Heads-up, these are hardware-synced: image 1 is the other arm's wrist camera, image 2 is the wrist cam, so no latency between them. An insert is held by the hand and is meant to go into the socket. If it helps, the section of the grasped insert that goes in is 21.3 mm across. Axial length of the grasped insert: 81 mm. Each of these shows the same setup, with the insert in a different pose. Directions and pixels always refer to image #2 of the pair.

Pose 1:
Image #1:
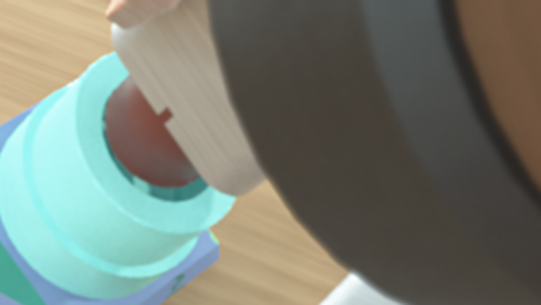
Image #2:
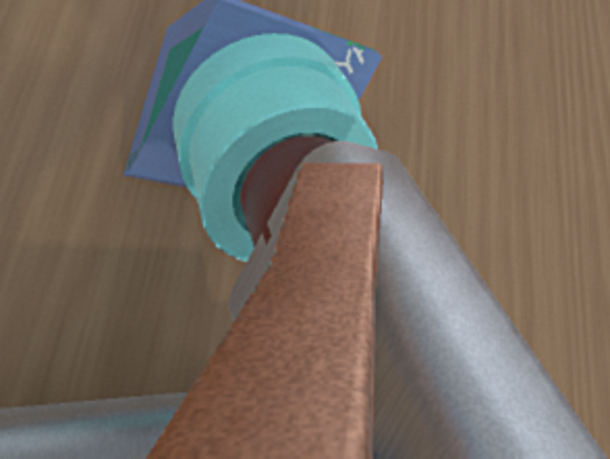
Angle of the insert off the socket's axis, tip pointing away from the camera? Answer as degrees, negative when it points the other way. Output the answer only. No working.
0

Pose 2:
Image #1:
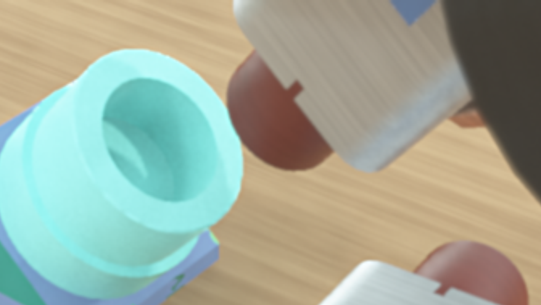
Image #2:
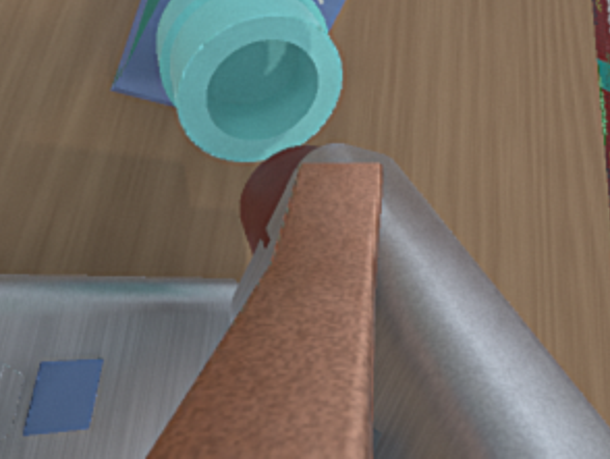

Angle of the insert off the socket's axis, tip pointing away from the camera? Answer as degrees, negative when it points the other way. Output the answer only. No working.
4
